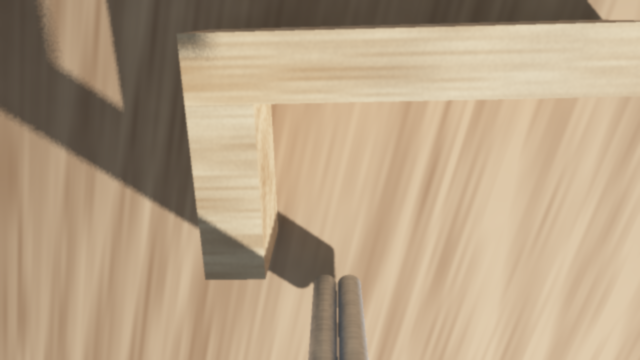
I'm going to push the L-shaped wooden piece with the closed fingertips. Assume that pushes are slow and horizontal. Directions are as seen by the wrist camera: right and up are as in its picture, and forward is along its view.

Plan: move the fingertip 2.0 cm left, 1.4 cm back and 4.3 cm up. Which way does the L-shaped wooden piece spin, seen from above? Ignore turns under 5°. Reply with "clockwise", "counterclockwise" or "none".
clockwise
